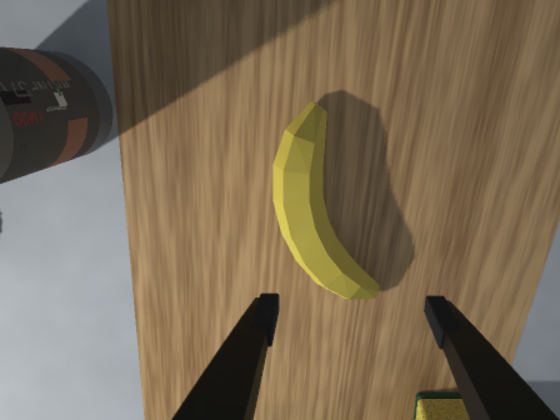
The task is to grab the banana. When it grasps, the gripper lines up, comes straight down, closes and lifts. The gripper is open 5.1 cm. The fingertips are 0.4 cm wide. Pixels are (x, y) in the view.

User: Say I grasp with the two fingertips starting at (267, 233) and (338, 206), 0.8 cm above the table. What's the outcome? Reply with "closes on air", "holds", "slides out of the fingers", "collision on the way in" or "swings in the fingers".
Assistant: holds
